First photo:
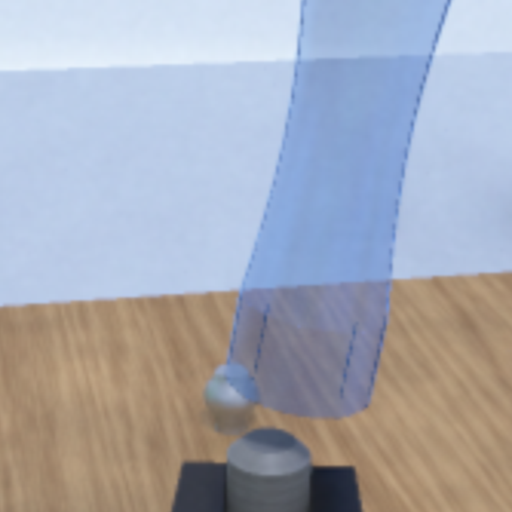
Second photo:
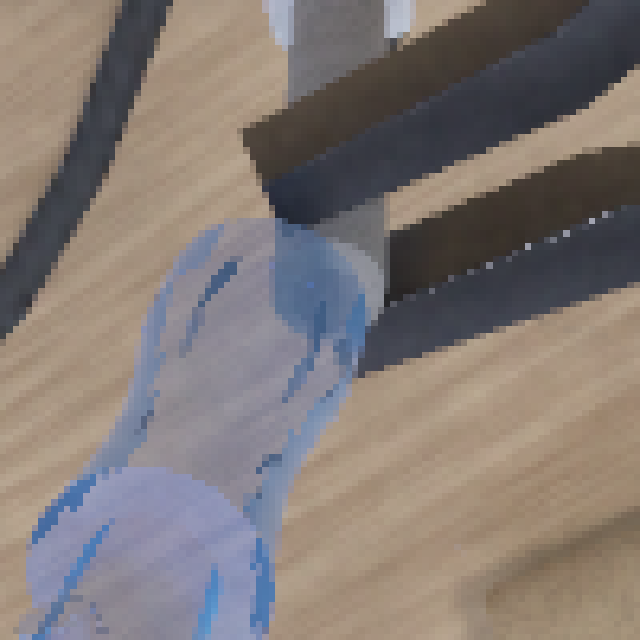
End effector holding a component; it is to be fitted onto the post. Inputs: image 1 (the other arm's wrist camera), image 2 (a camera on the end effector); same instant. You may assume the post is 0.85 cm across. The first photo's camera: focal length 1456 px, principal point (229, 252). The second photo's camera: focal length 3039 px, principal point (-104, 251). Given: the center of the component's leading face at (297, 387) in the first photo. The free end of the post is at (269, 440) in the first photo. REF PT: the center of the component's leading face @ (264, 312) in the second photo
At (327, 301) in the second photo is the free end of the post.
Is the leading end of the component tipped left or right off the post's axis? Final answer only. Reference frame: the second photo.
right

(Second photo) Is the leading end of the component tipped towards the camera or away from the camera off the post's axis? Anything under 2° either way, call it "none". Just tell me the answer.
away

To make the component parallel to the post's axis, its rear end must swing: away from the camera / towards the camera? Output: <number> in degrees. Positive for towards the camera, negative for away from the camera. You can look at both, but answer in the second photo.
-6.5

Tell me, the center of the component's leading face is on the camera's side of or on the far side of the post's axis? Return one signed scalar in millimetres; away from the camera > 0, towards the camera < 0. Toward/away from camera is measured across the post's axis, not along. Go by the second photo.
-0.9

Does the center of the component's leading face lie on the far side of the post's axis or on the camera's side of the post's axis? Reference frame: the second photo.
camera's side
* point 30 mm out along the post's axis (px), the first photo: (276, 156)
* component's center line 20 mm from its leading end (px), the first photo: (334, 201)
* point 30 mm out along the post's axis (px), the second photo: (318, 513)
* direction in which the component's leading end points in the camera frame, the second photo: [0.26, -0.34, 0.90]
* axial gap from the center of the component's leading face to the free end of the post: 4.1 mm
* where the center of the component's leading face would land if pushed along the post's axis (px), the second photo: (266, 286)
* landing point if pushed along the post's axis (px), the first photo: (296, 423)
